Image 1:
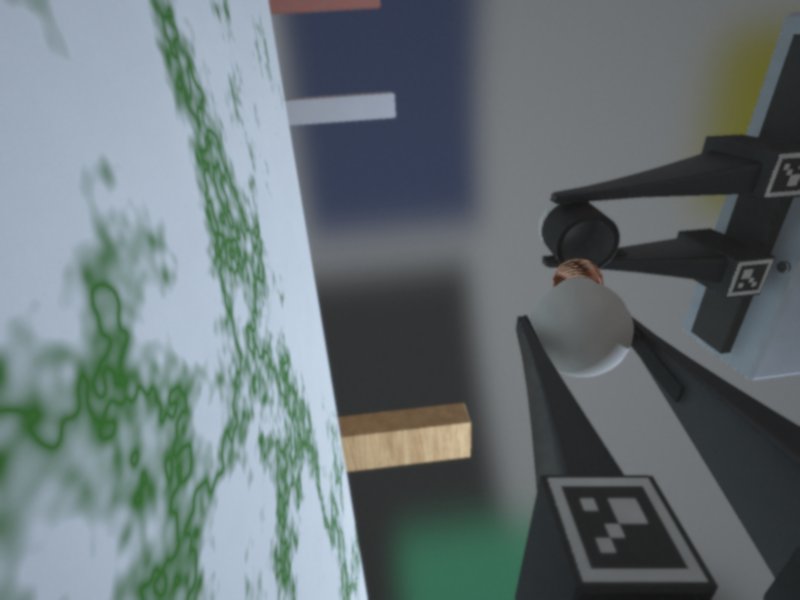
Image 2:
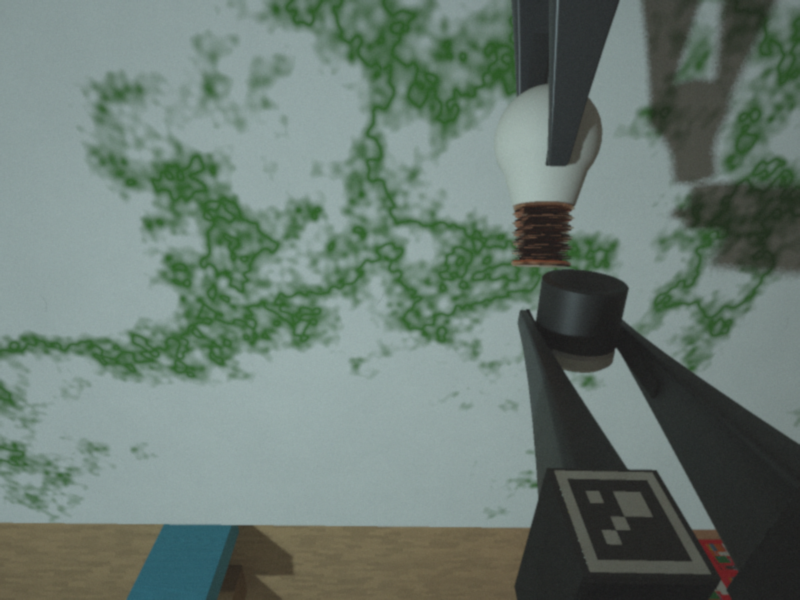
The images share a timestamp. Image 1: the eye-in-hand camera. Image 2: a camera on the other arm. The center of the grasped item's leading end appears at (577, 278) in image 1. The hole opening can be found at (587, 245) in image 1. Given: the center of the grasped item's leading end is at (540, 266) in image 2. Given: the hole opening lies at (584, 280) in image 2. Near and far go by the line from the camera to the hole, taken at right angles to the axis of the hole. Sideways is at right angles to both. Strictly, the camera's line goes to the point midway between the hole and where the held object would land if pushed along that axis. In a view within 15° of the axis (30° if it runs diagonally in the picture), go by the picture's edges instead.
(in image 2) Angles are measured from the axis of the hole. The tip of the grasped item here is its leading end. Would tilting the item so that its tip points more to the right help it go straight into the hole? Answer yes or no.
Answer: no

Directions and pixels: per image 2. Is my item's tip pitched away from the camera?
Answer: No.

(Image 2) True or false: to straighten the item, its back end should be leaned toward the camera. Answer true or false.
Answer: true
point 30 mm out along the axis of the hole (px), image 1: (624, 282)
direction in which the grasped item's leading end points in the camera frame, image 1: [0.32, -0.46, 0.83]
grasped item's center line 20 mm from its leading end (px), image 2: (543, 195)
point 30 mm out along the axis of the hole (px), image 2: (604, 169)
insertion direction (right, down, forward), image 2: [-0.02, 0.93, 0.35]
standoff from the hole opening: 3.0 mm
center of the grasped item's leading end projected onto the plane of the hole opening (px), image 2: (539, 276)
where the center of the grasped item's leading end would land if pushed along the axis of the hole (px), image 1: (574, 275)

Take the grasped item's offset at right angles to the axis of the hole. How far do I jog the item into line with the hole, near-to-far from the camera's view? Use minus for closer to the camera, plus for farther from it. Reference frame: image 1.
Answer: -6.7 mm

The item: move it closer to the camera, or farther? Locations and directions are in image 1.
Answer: Closer
